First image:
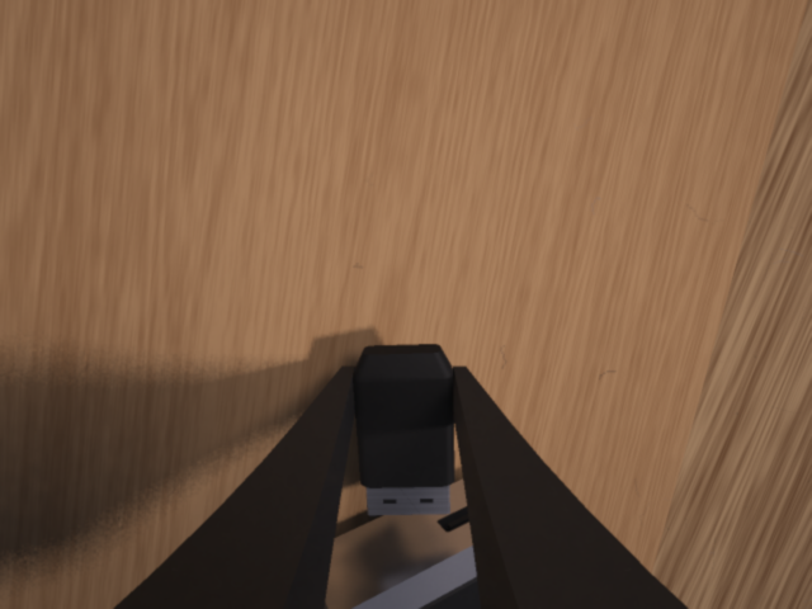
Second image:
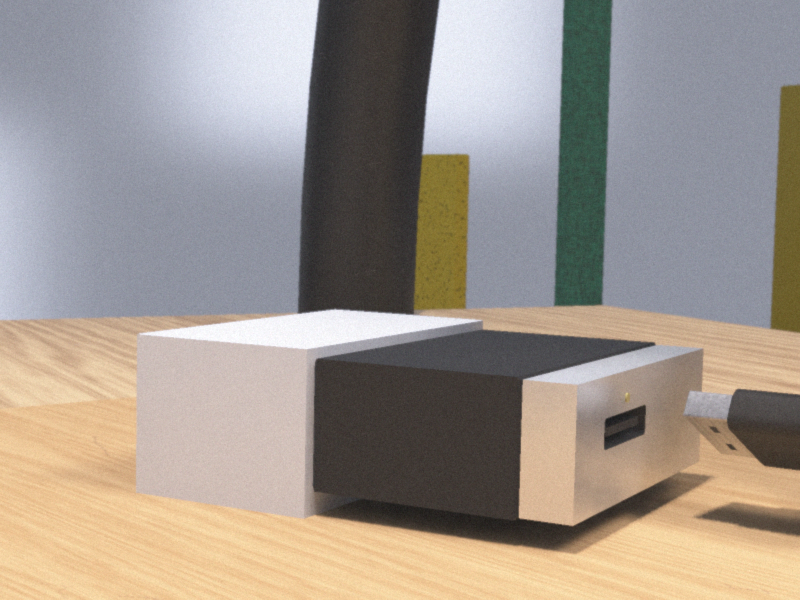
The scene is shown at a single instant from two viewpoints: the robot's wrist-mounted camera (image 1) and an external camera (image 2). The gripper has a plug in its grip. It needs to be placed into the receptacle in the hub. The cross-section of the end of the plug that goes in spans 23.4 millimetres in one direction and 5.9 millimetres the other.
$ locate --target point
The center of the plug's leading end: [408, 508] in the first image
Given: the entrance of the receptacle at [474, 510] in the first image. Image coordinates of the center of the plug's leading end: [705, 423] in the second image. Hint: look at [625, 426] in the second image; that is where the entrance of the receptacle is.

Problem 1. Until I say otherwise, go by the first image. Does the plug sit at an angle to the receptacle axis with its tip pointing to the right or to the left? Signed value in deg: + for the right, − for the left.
-6

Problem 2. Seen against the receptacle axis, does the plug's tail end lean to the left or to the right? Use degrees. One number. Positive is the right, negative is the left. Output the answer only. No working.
6

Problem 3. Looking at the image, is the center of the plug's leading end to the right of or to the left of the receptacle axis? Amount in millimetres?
19.2 mm left

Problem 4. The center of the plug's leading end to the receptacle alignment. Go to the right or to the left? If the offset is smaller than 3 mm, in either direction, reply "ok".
right

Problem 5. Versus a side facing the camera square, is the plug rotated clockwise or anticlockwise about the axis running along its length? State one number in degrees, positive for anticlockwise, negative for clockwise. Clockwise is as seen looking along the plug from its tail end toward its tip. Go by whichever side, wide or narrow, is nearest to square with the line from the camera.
-3

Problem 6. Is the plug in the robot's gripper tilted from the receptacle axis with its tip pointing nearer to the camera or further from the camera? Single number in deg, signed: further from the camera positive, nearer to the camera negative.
-2

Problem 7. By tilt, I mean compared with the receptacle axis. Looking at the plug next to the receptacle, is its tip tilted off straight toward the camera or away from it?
Its tip is tilted off toward the camera.

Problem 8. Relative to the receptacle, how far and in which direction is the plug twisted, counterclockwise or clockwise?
It's twisted 28° clockwise.

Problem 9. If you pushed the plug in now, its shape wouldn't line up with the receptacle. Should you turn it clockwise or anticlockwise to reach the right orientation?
Turn it anticlockwise.

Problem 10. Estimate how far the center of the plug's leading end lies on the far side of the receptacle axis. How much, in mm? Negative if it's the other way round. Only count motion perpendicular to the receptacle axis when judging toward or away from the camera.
-7.8
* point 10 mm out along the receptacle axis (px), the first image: [471, 483]
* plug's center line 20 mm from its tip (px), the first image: [406, 446]
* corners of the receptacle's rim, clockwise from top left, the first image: [435, 520], [500, 489], [512, 500], [446, 533]
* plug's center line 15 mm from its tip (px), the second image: [773, 430]
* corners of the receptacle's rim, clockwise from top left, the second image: [604, 418], [646, 404], [645, 434], [603, 451]
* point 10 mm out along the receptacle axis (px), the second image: [672, 431]
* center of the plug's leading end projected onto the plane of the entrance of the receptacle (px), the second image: [659, 418]
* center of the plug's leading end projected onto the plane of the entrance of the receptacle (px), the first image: [413, 537]

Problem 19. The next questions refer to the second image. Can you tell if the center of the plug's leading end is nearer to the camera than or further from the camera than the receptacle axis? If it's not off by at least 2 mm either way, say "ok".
further

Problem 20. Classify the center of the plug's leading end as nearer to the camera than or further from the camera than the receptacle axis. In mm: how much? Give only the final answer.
20.6 mm further
